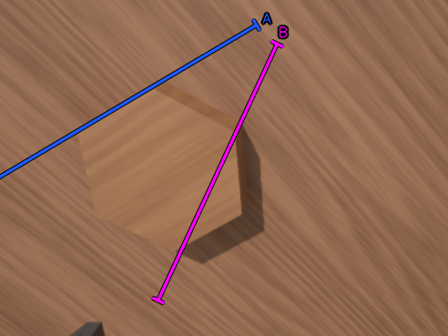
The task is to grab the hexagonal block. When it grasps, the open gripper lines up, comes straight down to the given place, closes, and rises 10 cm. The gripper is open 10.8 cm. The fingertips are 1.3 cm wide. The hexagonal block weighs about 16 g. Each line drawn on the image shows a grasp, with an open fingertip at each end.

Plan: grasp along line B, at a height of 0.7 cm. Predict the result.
It's held firmly, and lifts cleanly.
